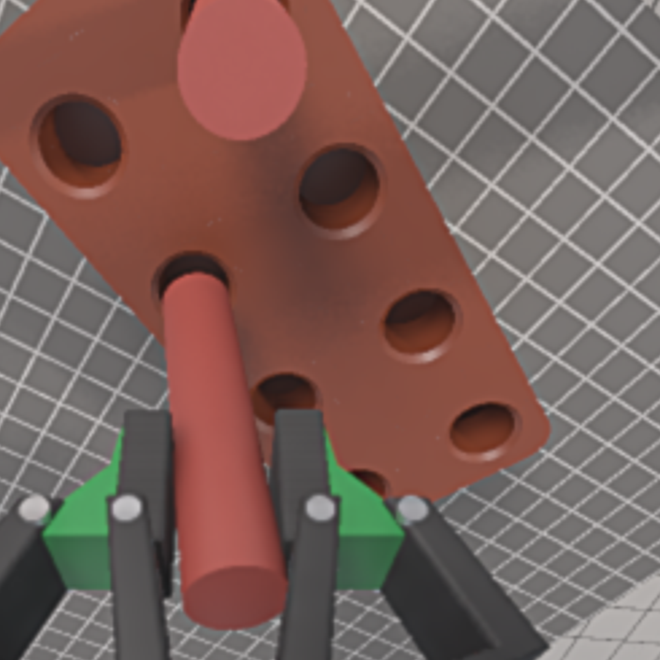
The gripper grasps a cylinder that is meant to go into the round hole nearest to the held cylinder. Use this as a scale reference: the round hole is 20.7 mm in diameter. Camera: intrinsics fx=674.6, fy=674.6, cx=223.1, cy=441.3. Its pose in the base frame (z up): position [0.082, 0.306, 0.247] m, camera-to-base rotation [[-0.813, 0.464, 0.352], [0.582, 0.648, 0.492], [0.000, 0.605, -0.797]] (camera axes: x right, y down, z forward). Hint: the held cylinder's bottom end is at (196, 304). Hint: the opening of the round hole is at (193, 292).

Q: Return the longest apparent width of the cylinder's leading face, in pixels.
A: 67 px

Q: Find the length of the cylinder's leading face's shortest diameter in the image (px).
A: 59 px

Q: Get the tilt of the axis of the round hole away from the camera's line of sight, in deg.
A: 25 degrees

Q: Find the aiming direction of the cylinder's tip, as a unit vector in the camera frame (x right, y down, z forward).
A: [-0.10, -0.66, 0.74]

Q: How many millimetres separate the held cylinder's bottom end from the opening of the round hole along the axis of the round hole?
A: 12 mm

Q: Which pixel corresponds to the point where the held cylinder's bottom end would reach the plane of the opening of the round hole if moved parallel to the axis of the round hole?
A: (198, 285)

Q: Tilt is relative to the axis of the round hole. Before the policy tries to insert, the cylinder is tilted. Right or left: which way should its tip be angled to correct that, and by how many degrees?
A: Right, 6 degrees

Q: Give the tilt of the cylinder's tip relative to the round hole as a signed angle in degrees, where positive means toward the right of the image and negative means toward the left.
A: -6°

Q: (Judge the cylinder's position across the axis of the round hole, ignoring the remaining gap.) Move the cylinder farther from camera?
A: Yes

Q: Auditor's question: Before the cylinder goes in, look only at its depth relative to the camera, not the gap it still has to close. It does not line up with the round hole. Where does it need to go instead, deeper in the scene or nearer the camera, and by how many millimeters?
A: Deeper in the scene, 2 mm

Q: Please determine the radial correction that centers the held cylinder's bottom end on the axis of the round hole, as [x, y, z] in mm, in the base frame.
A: [2.2, 1.0, 0.0]

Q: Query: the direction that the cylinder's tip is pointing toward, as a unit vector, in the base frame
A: [0.03, -0.12, -0.99]

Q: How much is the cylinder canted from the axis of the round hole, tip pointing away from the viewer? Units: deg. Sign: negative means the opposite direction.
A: -4

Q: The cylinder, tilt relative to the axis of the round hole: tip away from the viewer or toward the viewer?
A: Toward

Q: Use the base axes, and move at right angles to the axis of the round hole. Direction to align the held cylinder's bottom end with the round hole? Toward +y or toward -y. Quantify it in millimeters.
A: +y, 1 mm
